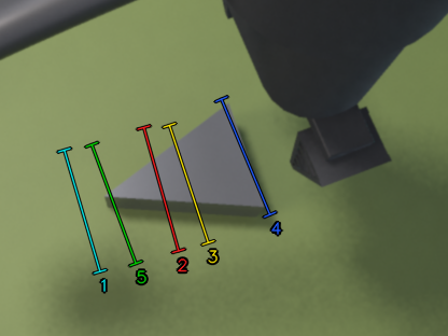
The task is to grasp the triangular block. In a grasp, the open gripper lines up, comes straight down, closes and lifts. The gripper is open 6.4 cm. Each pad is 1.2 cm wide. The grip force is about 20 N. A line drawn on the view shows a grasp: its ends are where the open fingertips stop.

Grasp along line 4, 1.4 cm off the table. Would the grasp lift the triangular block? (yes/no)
yes
